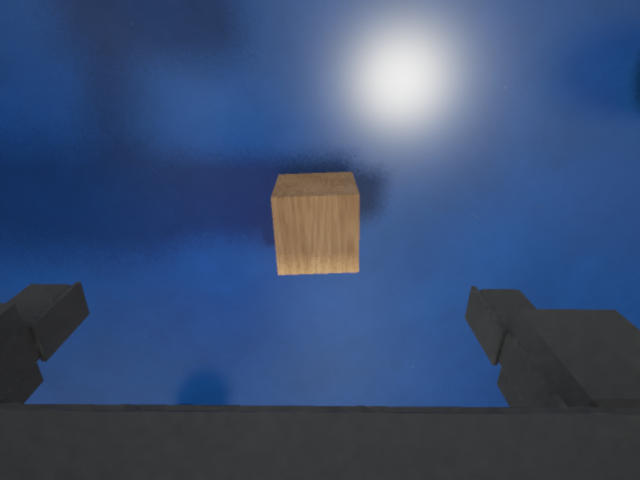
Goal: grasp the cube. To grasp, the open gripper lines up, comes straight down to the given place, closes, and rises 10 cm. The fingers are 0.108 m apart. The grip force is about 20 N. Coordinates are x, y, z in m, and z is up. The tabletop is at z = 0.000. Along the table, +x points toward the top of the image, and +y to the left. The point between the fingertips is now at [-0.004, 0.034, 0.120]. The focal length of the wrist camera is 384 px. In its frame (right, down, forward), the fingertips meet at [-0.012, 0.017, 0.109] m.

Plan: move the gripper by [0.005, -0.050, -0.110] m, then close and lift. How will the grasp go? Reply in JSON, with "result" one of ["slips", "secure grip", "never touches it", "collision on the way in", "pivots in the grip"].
{"result": "collision on the way in"}

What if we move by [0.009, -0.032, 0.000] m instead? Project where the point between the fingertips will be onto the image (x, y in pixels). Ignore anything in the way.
[394, 270]

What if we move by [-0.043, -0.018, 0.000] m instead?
[338, 410]

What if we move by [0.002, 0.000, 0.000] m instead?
[277, 293]

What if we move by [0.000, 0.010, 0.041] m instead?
[206, 421]

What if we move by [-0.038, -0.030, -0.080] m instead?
[353, 273]

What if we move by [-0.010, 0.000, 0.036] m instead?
[264, 433]

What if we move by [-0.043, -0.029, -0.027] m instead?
[363, 353]

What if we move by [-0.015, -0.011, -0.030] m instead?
[316, 289]
